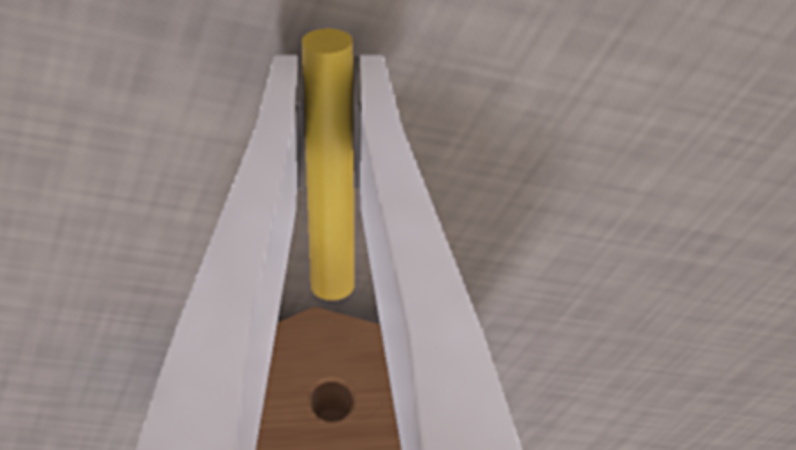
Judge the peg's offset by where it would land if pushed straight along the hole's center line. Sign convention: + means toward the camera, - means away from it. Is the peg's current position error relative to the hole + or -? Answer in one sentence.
The error is -.

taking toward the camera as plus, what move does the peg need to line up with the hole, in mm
+8.6 mm

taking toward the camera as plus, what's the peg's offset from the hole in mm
-8.6 mm

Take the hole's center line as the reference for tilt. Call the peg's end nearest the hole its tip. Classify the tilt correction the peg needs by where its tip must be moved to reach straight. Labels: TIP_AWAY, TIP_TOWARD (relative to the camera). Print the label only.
TIP_AWAY

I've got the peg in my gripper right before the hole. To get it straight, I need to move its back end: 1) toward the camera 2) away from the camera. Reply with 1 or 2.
1
